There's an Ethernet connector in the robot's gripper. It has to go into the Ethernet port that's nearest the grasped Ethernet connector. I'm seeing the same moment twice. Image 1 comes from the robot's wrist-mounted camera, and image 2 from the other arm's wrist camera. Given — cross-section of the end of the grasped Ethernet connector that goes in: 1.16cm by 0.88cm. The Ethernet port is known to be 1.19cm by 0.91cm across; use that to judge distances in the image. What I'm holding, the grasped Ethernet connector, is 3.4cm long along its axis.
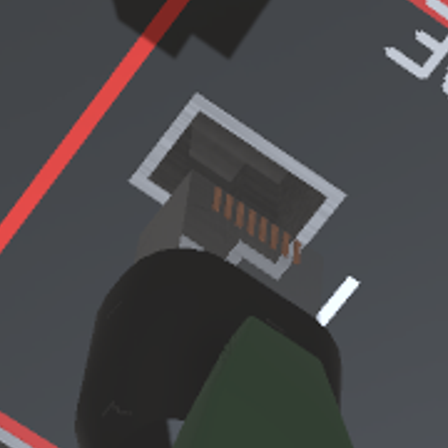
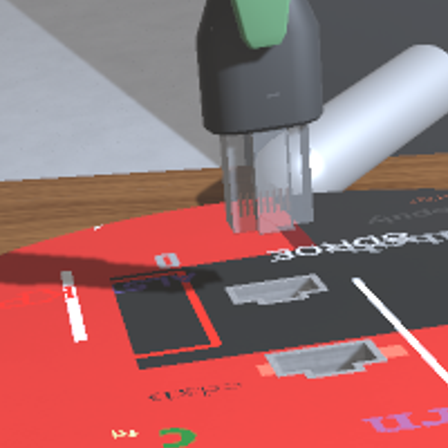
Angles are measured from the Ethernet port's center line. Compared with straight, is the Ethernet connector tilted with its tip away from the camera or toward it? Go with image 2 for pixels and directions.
It's tilted with its tip away from the camera.
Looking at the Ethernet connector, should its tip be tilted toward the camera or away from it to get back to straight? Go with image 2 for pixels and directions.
toward
